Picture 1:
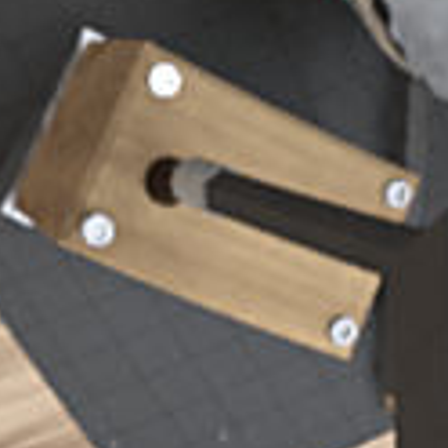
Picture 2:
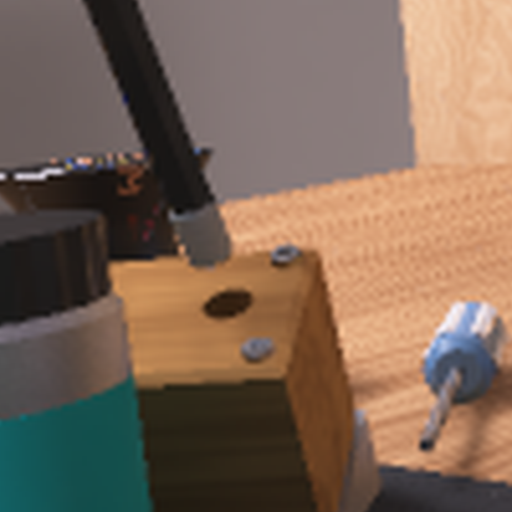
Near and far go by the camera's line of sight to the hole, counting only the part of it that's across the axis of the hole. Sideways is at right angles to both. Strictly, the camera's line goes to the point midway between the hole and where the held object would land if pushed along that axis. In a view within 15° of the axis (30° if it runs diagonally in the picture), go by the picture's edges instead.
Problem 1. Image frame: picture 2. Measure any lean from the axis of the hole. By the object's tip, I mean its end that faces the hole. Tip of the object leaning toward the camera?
Yes
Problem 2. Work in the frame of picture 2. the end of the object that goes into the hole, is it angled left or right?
right
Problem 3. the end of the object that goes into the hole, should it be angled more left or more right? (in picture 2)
left
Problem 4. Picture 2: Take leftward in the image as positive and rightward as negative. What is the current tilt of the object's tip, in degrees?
-6°
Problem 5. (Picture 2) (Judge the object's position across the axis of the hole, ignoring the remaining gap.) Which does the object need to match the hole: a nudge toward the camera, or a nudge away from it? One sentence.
It needs a nudge away from the camera.
